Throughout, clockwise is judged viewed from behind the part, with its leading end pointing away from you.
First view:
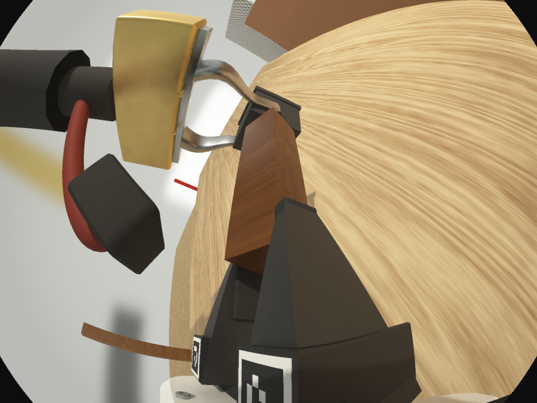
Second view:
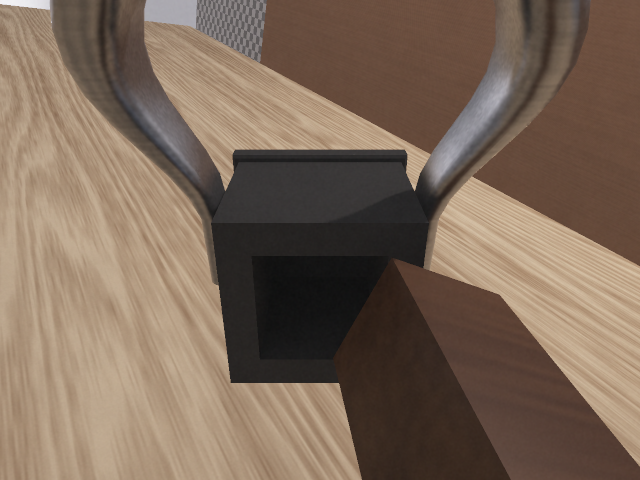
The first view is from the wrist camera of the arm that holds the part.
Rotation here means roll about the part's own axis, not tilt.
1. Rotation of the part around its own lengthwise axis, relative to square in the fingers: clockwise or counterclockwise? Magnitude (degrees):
Clockwise, 21 degrees

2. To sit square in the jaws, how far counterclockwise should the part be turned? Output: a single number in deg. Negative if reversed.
21
